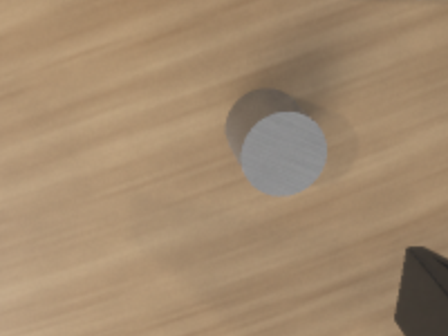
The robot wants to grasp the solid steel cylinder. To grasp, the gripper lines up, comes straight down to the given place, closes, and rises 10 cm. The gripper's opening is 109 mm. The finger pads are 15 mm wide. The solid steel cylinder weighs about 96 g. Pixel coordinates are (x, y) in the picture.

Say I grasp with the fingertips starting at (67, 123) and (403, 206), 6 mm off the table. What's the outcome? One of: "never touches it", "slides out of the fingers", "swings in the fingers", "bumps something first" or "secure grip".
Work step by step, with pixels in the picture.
Way in: clear.
The fingers overlap it by 21 mm from their tips.
Width at the pads: 22 mm
Once gripped, the pads press on it about 15° from head-on.
Weight: about 96 g
Center of mass: (273, 140), 9 mm horizontally from the middle of where it's gripped
The pads can hold that.
Answer: secure grip
